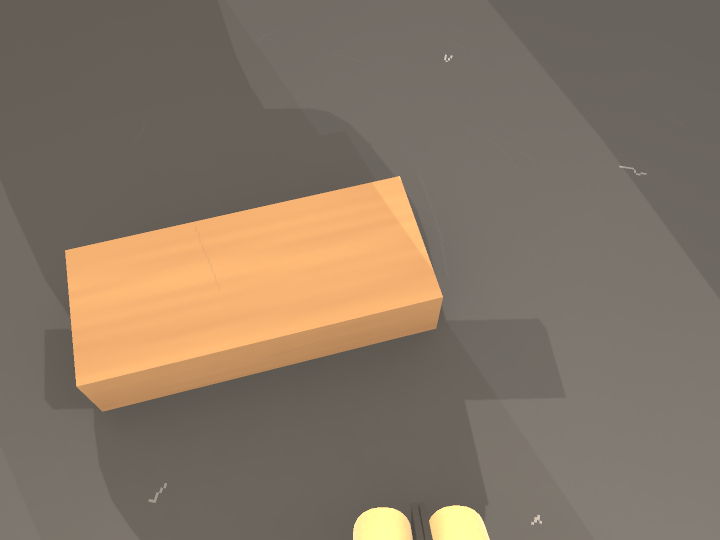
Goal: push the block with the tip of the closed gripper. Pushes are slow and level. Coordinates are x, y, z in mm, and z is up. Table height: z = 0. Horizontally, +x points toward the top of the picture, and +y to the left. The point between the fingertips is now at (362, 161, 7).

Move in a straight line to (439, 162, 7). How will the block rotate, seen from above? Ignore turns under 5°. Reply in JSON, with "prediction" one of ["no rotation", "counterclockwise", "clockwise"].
{"prediction": "counterclockwise"}
